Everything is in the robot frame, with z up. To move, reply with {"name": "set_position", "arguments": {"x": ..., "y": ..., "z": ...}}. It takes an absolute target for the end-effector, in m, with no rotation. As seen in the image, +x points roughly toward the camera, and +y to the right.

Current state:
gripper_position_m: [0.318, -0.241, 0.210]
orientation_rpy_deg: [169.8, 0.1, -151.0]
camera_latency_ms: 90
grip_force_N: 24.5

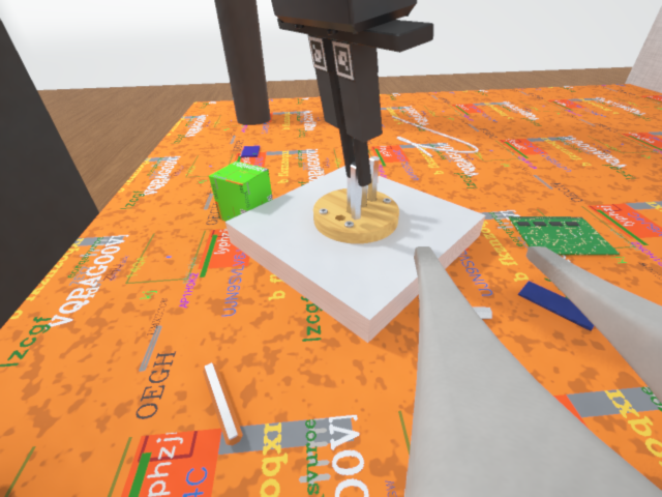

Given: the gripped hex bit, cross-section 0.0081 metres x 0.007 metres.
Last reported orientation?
[169.8, 0.1, -151.0]
